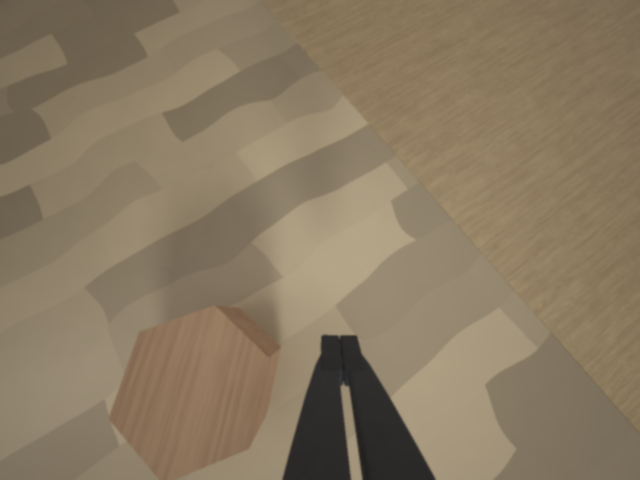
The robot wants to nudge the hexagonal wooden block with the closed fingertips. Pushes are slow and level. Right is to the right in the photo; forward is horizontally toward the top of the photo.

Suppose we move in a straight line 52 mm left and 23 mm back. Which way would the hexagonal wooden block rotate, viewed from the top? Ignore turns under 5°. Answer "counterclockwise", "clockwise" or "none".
clockwise

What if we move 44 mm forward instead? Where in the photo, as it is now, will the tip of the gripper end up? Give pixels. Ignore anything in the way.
(336, 250)

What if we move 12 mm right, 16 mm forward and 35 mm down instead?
(354, 307)

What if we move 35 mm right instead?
(413, 341)

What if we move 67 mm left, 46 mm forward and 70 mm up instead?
(91, 175)

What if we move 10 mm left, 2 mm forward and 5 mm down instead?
(316, 335)

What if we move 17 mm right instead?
(374, 341)
